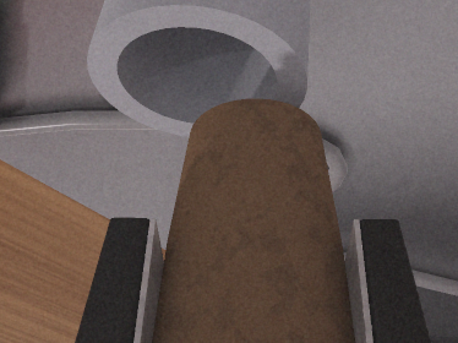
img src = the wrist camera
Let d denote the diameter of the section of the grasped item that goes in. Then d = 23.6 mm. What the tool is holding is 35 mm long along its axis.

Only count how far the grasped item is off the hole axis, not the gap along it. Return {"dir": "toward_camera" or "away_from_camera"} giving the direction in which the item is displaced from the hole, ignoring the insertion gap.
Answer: {"dir": "away_from_camera"}
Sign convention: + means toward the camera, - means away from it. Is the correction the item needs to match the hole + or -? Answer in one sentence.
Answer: The correction is +.
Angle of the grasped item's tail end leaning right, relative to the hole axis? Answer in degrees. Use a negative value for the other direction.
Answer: 4
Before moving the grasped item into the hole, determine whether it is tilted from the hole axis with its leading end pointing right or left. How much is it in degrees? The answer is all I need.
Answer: 4 degrees left
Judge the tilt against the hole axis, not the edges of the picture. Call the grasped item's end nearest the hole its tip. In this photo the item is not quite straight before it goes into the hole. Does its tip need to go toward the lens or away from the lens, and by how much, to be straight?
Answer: Toward the lens, 3°
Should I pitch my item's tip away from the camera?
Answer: No.
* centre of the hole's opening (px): [197, 79]
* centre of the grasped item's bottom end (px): [255, 139]
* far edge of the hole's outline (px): [193, 123]
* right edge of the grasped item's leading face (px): [320, 143]
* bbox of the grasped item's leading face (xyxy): [190, 98, 321, 174]
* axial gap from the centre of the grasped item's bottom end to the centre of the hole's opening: 5 mm
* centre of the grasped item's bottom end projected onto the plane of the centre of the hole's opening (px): [258, 110]
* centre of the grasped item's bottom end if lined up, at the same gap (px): [192, 108]
